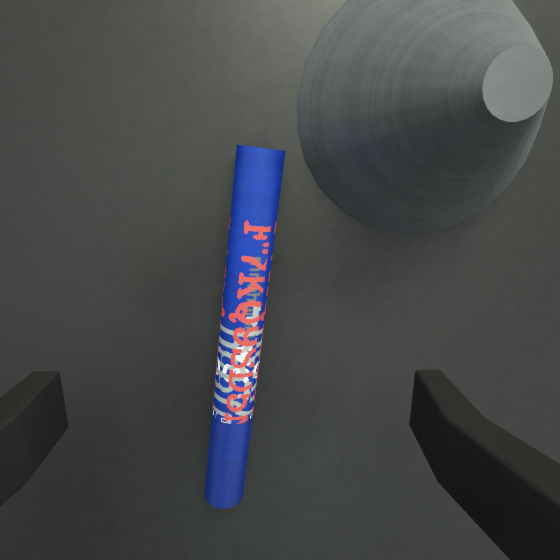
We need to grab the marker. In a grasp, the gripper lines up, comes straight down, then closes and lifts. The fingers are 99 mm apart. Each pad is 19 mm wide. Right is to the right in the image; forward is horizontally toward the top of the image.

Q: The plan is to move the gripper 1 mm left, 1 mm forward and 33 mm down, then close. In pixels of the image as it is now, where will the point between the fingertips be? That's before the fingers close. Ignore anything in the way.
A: (244, 346)

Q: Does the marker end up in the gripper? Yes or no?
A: No

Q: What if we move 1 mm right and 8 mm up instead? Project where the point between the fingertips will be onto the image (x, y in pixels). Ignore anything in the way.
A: (241, 416)
